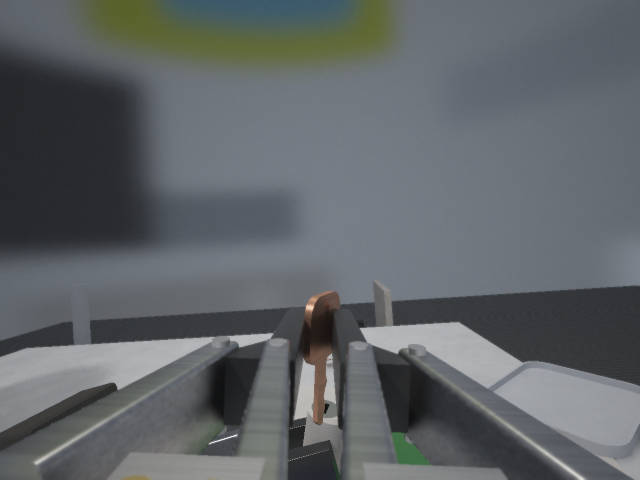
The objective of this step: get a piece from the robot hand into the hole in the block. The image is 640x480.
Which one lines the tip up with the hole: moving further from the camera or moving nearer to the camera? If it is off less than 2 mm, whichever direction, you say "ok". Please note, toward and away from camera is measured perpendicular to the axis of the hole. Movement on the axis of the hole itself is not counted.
further
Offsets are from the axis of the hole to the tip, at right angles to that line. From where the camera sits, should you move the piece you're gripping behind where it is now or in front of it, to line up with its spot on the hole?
Behind
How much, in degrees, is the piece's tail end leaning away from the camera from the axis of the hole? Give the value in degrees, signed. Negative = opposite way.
1
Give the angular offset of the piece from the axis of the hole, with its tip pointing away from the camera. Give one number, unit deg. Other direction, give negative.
-1
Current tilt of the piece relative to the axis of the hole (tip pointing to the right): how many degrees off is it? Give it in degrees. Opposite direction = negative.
6
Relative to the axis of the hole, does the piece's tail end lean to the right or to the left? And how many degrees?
6 degrees left
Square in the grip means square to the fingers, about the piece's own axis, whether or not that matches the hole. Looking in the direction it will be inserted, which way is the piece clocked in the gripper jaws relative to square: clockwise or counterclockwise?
Clockwise
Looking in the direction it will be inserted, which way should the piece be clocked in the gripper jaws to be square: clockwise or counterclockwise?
Counterclockwise
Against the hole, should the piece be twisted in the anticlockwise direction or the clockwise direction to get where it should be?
anticlockwise
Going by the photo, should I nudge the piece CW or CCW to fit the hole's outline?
Nudge it 12° CCW.
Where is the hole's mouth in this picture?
(325, 408)
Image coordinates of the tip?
(319, 423)
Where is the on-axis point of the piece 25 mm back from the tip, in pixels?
(321, 364)
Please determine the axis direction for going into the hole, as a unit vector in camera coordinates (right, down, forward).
[-0.13, 0.99, 0.04]
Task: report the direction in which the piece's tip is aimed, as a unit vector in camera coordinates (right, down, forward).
[-0.04, 1.00, 0.02]
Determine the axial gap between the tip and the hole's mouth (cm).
0.8
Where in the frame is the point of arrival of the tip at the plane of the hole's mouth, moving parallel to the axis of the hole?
(317, 440)
